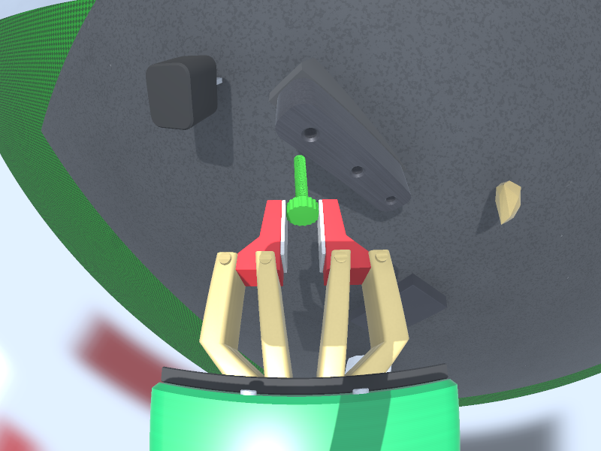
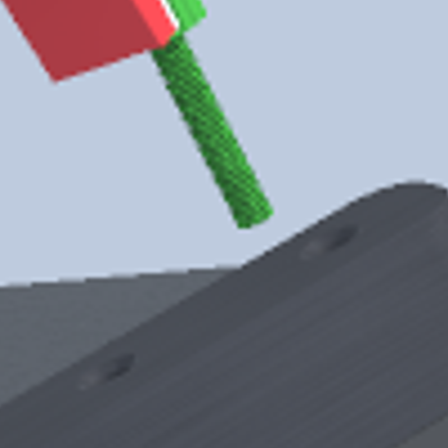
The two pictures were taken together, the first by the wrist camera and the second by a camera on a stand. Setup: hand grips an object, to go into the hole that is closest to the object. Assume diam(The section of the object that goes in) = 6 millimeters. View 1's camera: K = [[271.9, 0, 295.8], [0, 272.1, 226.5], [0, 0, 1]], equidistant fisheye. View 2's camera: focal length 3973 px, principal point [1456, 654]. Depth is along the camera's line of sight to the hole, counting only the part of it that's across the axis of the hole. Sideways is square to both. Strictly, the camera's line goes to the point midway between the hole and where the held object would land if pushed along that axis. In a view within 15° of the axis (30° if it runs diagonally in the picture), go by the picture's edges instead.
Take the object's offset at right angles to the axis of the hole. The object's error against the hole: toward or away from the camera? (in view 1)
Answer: Away

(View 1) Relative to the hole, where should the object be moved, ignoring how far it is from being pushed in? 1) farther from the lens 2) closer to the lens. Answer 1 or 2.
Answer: 2

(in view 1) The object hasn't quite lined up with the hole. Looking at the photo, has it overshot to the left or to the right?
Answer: It has overshot to the left.
